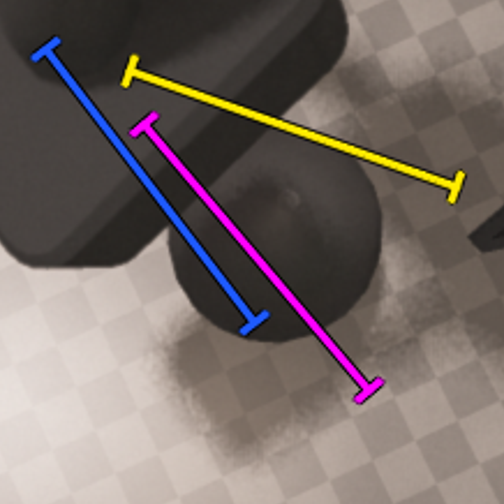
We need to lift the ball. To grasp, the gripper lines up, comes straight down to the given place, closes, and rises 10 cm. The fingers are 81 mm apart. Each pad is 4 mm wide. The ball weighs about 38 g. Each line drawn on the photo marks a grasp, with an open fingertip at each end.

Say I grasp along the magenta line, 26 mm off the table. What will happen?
It's held firmly, and lifts cleanly.
